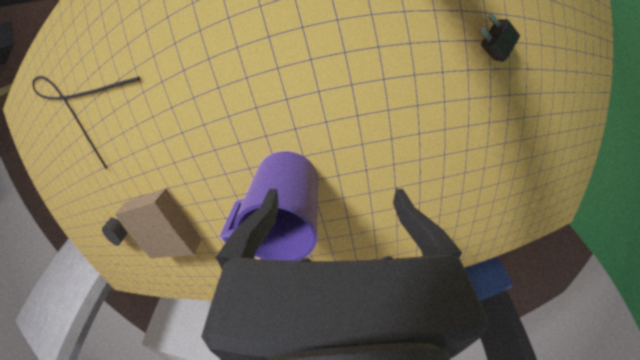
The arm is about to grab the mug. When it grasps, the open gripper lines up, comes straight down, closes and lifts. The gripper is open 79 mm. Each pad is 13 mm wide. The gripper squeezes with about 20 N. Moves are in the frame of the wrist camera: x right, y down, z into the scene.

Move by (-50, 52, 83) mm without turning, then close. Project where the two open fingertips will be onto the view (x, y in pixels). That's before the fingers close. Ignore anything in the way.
(247, 238) and (321, 240)

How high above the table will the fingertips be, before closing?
61 mm

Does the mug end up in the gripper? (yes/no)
no

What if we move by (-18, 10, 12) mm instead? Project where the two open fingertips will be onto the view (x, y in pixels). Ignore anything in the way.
(258, 208) and (365, 208)

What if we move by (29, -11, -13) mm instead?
(321, 179) and (439, 179)
